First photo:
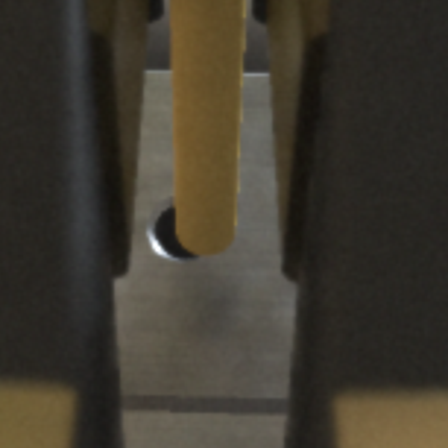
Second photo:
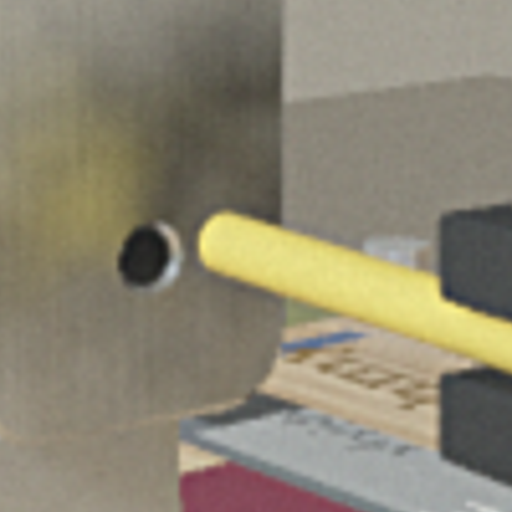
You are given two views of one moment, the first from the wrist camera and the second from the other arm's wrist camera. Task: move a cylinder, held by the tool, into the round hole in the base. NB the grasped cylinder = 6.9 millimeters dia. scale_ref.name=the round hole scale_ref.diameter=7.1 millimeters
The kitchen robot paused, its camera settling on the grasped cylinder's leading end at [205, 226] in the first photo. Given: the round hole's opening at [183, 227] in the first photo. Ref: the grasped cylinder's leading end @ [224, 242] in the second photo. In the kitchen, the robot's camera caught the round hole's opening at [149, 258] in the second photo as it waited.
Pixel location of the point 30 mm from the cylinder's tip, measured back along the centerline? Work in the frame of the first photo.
[207, 54]

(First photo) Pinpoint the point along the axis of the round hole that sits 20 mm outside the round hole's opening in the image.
[181, 128]

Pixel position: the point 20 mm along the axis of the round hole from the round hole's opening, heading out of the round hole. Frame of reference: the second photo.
[247, 292]

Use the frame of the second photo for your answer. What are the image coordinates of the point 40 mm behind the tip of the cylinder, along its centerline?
[448, 315]

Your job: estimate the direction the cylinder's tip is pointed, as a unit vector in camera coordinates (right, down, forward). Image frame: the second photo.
[-0.50, -0.06, 0.86]

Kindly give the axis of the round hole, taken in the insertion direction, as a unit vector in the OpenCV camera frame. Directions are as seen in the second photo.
[-0.50, -0.06, 0.86]

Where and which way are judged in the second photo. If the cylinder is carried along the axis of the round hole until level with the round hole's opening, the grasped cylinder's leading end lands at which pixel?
[184, 229]

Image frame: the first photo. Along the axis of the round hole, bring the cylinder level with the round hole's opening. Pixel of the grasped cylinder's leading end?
[205, 266]

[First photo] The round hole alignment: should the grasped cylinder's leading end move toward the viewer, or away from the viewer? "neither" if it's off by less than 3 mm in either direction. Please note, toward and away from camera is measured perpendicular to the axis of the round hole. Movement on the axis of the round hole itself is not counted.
Away

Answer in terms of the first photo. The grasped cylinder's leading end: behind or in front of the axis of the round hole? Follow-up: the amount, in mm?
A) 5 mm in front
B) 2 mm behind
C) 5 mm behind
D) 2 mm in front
A

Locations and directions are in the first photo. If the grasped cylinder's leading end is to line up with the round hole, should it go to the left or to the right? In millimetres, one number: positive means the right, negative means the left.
-3
